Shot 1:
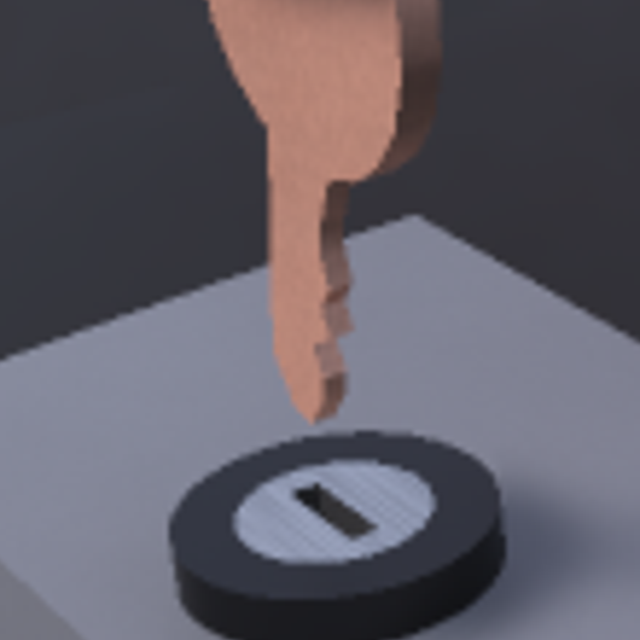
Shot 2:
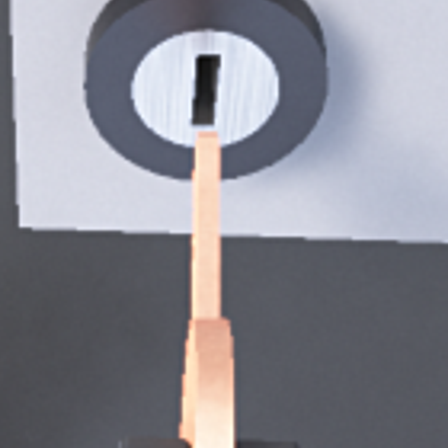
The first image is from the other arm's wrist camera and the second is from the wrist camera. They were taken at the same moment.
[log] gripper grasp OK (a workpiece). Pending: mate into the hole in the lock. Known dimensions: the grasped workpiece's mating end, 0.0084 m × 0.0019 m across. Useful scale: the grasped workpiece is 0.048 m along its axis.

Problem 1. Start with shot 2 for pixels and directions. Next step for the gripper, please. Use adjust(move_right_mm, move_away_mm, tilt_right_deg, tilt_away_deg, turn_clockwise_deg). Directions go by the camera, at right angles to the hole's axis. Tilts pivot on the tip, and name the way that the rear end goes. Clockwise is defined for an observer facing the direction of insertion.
adjust(0.0, 0.8, 1, -12, 0)
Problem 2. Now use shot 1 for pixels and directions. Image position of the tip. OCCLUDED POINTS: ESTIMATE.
(315, 410)
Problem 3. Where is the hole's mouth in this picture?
(334, 511)
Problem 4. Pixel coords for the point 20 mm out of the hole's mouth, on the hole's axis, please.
(302, 260)
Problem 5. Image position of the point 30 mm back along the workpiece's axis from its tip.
(311, 46)
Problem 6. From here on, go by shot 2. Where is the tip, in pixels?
(206, 139)
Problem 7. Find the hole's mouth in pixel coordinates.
(205, 90)
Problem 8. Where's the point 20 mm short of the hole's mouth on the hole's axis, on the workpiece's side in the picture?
(208, 234)
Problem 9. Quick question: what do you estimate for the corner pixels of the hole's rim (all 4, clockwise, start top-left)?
(196, 53), (221, 54), (214, 126), (190, 125)
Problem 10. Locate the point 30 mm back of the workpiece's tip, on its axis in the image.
(203, 421)
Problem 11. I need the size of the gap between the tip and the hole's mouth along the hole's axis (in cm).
0.80 cm
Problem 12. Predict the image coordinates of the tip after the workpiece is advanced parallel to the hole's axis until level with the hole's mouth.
(205, 84)
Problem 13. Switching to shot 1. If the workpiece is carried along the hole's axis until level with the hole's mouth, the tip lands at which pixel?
(327, 508)
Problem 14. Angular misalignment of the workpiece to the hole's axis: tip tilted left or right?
left
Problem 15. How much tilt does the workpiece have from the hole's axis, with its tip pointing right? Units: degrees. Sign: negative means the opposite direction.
-5
